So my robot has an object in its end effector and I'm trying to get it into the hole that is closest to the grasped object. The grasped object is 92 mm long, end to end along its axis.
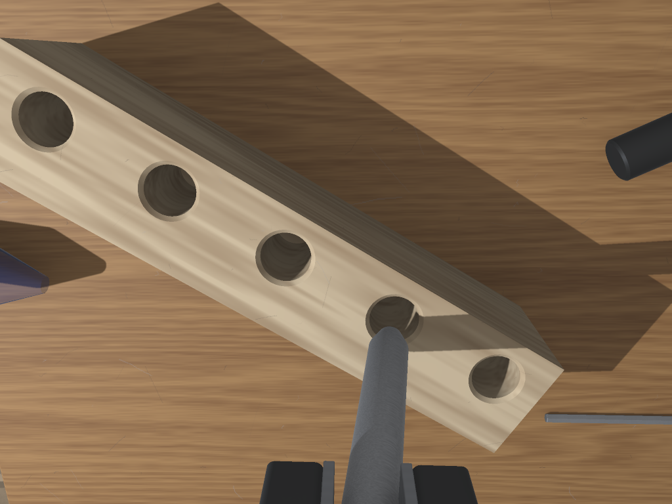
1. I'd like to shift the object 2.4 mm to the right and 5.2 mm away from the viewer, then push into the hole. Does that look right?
No. That move goes the wrong way. Swing the object's rear end 8° to the right and 3° toward the viewer, pivoting on its leading end. Shift the object 2.4 mm to the right and 5.2 mm toward the viewer. Then slide it straight in.
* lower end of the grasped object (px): x=389, y=336
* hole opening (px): x=394, y=321
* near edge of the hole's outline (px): x=390, y=298
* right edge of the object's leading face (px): x=401, y=335
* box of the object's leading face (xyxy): [378, 326, 401, 347]
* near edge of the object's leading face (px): x=388, y=326
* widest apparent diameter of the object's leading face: 24 px
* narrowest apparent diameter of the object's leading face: 20 px
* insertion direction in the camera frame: [0.02, -0.31, 0.95]
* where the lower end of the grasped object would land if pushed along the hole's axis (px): x=389, y=335
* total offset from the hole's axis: 5.7 mm
